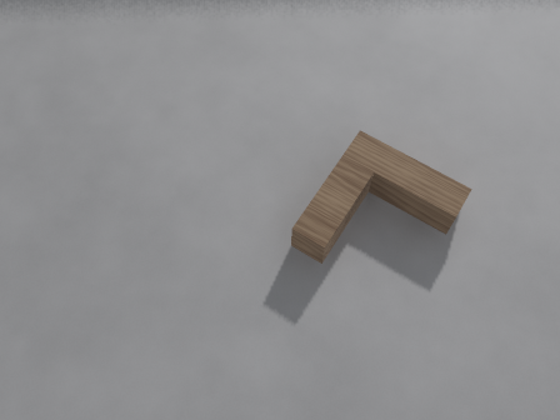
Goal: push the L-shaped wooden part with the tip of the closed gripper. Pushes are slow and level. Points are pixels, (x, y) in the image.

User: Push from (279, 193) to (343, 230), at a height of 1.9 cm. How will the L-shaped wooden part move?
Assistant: It slides, and turns counterclockwise by about 35° (seen from above).
